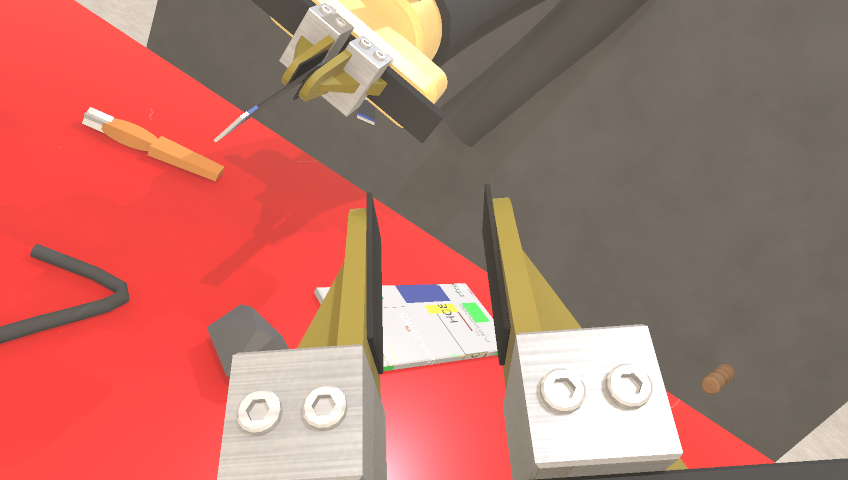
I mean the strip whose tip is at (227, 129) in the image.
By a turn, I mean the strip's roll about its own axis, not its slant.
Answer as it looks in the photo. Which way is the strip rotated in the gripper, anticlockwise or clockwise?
clockwise
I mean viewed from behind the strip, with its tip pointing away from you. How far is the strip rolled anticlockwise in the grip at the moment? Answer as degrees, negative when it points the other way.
15
